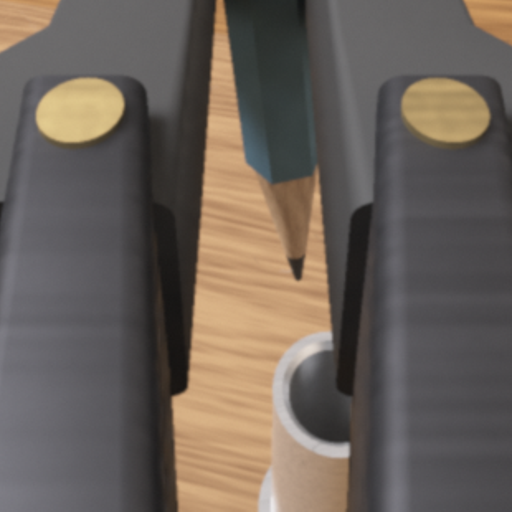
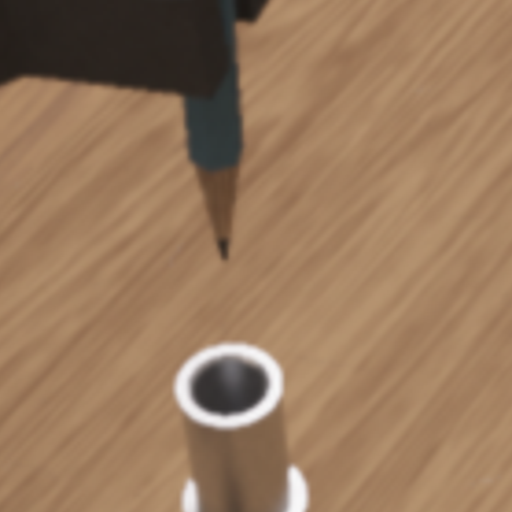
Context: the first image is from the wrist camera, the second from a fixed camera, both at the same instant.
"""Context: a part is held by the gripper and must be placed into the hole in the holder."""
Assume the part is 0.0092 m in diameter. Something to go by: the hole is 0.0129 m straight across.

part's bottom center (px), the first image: x=298, y=277
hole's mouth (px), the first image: x=335, y=390
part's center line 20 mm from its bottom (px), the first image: x=285, y=159
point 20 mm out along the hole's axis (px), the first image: x=341, y=292
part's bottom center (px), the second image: x=224, y=259
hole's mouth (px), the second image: x=229, y=385
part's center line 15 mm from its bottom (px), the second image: x=218, y=184
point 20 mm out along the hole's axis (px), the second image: x=217, y=301
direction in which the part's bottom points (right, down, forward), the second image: [0.02, 0.63, 0.78]
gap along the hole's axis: 23.7 mm
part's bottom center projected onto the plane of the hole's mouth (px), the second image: x=237, y=359
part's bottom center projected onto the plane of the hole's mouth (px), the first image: x=294, y=395

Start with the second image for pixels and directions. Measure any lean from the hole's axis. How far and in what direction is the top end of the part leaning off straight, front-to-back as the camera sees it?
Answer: 4.9° away from the camera

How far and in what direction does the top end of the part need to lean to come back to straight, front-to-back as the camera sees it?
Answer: 4.9° toward the camera

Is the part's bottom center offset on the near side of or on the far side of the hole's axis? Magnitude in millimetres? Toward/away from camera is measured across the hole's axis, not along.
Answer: far side, 5.3 mm

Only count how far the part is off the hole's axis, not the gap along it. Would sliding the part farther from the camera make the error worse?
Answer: Yes

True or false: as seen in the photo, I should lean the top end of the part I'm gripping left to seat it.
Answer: True

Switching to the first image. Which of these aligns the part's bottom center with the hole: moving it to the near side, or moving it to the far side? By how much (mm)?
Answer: far side, 1.4 mm

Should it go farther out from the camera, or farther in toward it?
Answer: Farther out from the camera, 1.4 mm.
